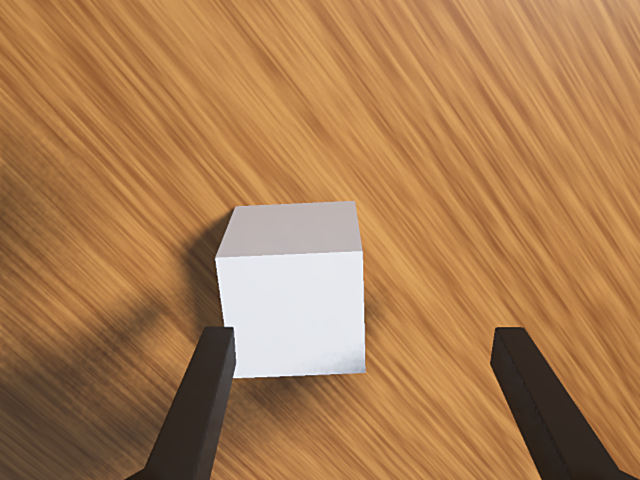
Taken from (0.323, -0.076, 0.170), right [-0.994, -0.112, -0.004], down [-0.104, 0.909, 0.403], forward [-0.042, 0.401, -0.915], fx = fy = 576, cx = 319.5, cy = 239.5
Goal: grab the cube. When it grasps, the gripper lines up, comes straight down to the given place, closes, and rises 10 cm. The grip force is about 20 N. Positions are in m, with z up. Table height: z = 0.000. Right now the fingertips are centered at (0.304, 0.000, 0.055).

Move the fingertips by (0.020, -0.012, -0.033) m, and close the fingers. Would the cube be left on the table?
No.

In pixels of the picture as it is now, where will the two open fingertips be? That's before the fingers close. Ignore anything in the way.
(181, 234) and (399, 235)

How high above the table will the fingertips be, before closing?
0.022 m

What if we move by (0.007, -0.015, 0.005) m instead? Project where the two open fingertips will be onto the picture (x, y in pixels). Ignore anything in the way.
(204, 297) and (483, 298)

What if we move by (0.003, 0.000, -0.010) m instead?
(229, 321) and (470, 322)
